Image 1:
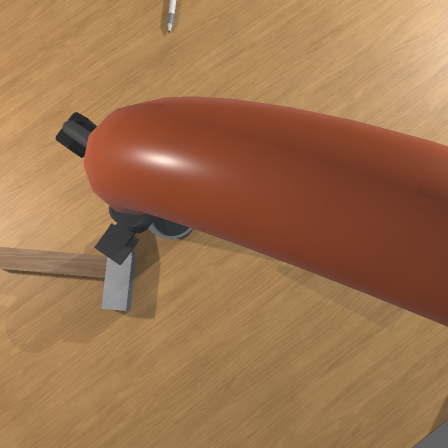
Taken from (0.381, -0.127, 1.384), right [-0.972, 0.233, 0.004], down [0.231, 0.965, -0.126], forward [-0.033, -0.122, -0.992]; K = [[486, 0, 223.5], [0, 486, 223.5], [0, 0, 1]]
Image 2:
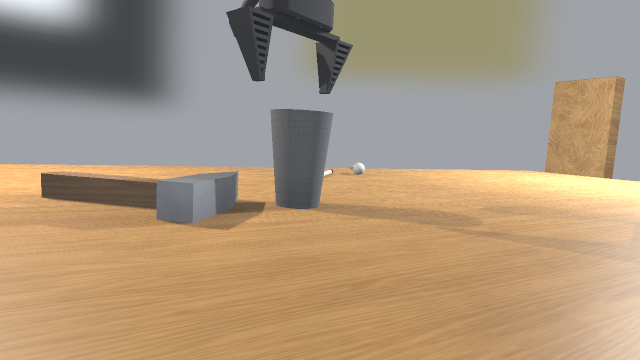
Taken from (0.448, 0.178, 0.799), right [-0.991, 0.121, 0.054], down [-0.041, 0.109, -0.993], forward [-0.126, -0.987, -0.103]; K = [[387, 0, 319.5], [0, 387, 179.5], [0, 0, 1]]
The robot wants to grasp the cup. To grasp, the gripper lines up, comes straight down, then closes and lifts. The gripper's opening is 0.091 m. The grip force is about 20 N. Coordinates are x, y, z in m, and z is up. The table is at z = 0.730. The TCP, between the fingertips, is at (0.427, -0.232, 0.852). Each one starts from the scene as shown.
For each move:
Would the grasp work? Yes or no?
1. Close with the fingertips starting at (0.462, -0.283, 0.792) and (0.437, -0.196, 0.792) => No
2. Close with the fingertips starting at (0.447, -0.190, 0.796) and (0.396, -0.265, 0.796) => Yes
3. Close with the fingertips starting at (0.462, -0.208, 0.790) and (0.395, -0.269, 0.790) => Yes
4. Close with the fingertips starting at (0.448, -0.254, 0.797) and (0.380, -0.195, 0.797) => Yes
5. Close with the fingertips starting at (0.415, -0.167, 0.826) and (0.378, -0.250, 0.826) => No
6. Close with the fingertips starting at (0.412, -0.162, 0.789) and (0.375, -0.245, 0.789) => No
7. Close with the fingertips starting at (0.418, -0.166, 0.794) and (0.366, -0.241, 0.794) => No
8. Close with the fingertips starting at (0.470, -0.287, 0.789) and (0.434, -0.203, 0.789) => No
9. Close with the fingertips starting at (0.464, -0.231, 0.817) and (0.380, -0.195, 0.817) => Yes
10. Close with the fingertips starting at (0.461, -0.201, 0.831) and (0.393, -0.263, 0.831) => No
